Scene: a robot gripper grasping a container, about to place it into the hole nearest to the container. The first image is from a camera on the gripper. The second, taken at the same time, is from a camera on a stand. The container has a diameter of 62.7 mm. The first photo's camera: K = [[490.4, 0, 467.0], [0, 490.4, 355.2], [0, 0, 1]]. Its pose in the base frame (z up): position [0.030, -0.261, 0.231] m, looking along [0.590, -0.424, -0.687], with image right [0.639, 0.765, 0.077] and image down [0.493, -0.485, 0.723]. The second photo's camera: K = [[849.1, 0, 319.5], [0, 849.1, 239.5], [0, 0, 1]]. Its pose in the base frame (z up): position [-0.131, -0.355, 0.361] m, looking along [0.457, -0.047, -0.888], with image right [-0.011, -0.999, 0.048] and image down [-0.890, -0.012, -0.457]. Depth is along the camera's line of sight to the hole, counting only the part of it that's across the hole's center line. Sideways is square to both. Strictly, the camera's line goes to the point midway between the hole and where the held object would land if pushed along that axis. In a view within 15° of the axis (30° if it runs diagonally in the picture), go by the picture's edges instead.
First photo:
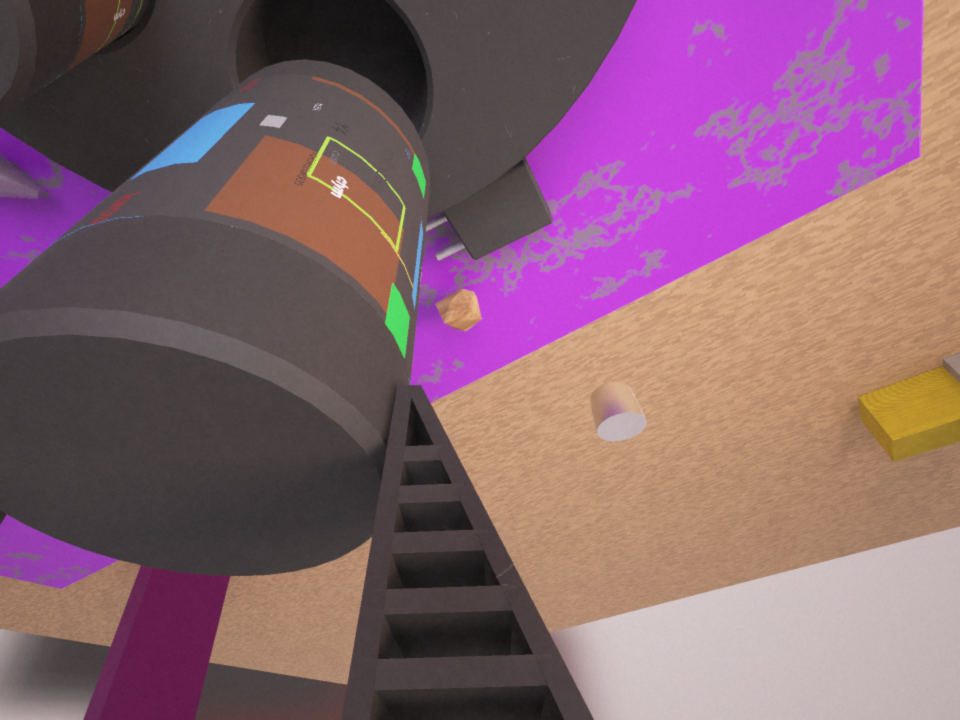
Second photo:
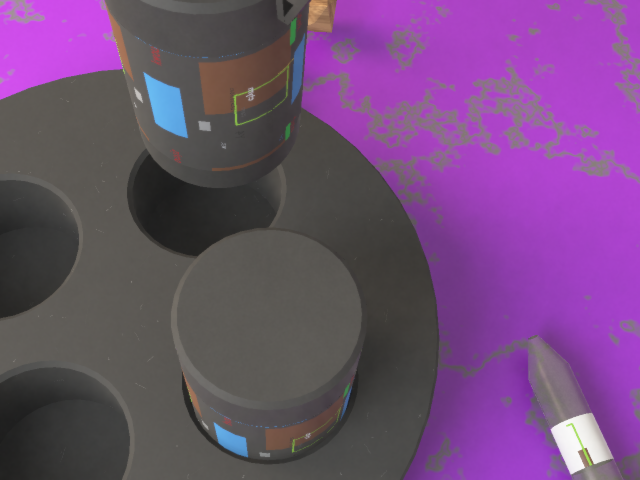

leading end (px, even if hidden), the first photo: (327, 174)
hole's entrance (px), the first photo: (334, 90)
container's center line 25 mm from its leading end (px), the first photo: (309, 213)
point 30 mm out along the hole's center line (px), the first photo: (323, 125)
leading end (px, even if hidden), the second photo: (220, 118)
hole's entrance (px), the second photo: (207, 187)
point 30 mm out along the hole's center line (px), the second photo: (201, 149)
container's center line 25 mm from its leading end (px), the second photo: (217, 83)
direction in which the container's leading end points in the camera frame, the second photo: [-0.06, 0.38, 0.92]
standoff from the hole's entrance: 38.7 mm
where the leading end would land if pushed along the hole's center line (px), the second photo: (225, 170)
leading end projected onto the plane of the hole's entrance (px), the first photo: (340, 124)
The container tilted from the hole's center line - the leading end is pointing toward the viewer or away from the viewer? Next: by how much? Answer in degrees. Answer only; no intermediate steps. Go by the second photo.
5° away
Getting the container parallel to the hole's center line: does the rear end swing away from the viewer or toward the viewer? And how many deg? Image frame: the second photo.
5° away
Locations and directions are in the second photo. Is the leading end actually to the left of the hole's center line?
no
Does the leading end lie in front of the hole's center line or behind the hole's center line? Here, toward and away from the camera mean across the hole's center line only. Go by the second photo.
behind
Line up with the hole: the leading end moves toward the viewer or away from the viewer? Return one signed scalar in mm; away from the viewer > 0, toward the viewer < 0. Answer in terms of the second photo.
-7.6
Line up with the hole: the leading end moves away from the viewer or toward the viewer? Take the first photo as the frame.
toward
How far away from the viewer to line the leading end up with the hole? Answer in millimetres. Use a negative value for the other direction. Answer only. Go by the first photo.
-10.4
